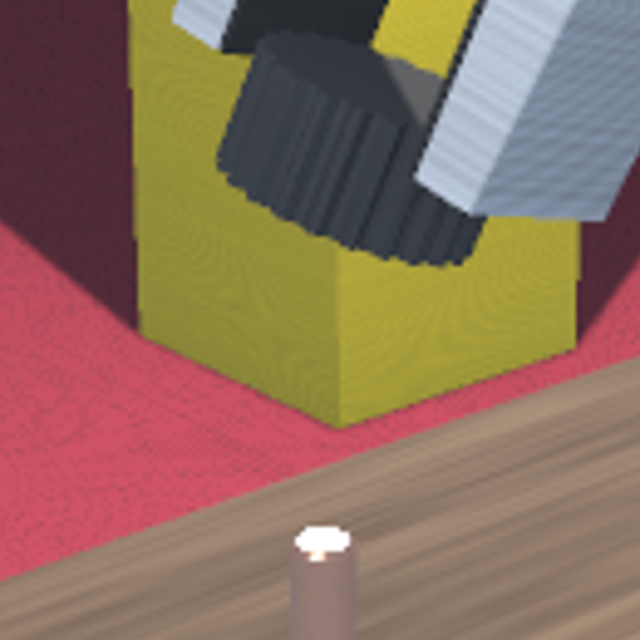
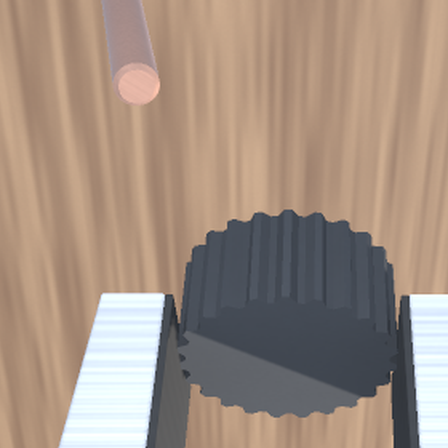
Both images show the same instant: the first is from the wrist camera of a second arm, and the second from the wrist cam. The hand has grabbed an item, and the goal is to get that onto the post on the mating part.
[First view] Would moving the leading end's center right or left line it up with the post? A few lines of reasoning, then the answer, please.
Leading end at (343, 205), post at (323, 540)
Gap along the axis ≈ 26.9 mm
Pushed straight on, it lands at (344, 437)
Its miss has a component of 20.8 px right
Scale that way ≈ 9.51 px/mm
Offset = 20.8 / 9.51 = 2.2 mm
Final answer: Left

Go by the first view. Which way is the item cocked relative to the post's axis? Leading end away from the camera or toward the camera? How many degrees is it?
Toward, 2°

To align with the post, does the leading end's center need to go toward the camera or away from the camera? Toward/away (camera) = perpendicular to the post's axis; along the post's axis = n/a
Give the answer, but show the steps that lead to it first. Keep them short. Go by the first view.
The first view: leading end at (343, 205), post at (323, 540)
The second view: leading end at (289, 278), post at (136, 86)
Let g be the gap along the axis, d the offset away from the first view's camera, and s the offset to the right in the first view
s ≈ 2.2 mm
In the first view it looks 35.3 mm out along the axis: 0.9 g + 0.44 d = 35.3
In the second view it looks 16.1 mm across the axis (right is positive): 0.7 d - 0.71 s = 16.1
Solving: g = 26.9 mm, d = 25.2 mm
Final answer: Toward

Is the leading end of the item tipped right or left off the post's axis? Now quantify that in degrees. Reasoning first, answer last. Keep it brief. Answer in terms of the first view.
Leading end at (343, 205)
10 mm back along its center line: (377, 120)
If it were straight, that would be at (343, 114)
The difference has a component of 34.1 px right
At about 9.61 px/mm, that's 34.1 / 9.61 = 3.5 mm
Its back end leans asin(3.5 / 10) = 20° that way, so its leading end points left
Final answer: Left, 20°

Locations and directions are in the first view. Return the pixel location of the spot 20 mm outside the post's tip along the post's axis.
(322, 356)

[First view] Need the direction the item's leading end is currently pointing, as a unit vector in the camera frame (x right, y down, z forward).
[-0.34, 0.84, 0.43]

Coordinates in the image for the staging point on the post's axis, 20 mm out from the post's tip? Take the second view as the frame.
(148, 150)

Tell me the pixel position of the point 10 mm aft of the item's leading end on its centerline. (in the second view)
(288, 338)

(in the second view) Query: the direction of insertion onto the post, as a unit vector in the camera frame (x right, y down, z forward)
[-0.22, -0.55, 0.81]

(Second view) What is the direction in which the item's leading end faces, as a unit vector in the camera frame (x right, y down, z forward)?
[0.00, -0.77, 0.63]

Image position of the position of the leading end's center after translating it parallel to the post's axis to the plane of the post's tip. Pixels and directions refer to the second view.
(256, 182)

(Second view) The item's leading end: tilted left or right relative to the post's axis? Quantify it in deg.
Right, 15°
